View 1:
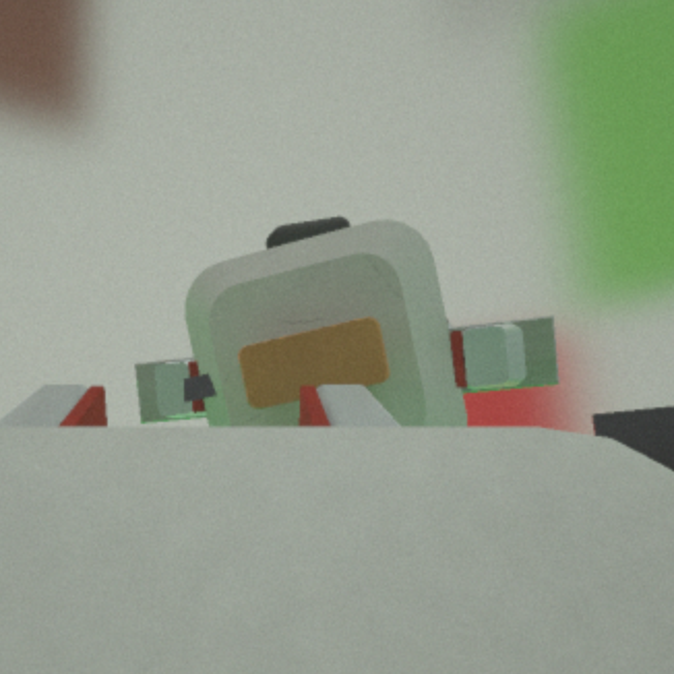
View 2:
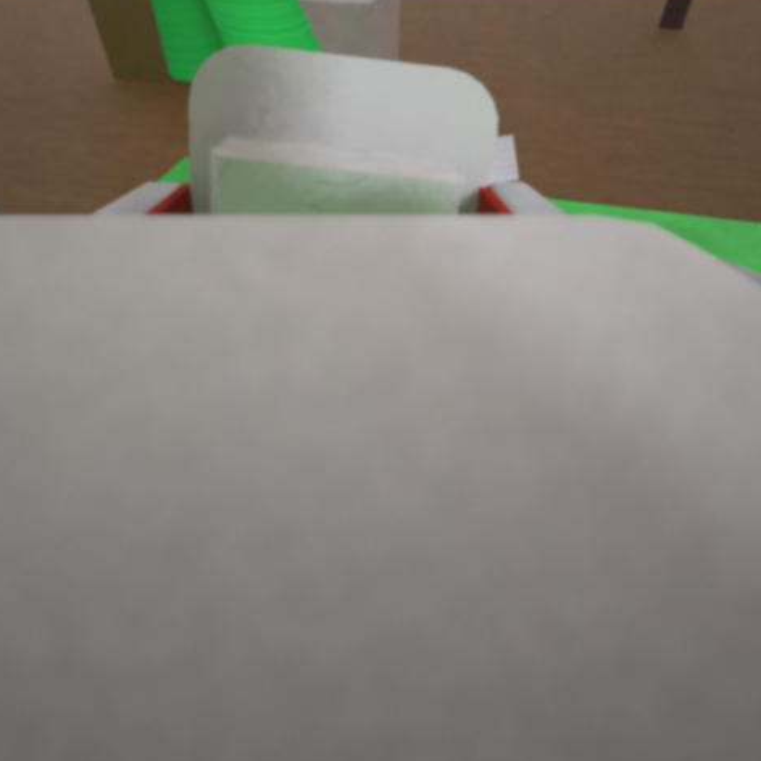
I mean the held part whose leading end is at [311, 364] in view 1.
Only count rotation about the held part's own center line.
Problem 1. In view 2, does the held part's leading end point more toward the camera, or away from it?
Away

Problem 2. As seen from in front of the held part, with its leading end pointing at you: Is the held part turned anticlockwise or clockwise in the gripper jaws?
Anticlockwise

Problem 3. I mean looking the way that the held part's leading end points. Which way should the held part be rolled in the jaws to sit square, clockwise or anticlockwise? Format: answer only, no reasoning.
Anticlockwise
